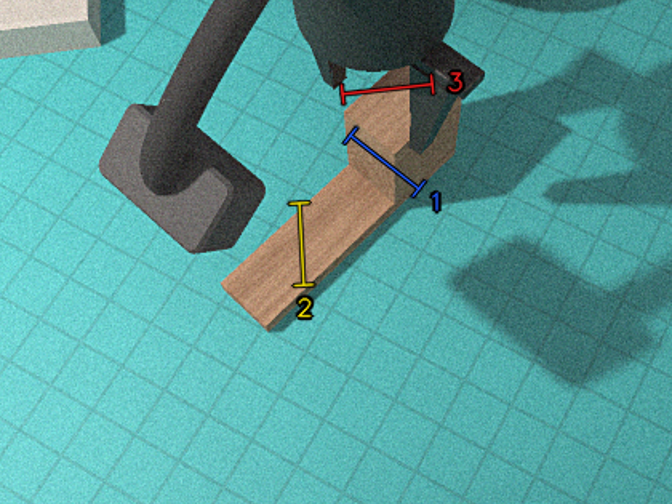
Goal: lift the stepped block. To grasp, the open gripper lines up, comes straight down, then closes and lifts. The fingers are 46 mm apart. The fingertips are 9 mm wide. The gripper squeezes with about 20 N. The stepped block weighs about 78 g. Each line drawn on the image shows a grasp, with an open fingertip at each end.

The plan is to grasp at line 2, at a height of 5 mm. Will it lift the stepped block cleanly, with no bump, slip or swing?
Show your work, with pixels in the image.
Open fingertips: (299, 203) and (303, 285)
Way in: a finger hits the stepped block at (294, 283).
Answer: No.
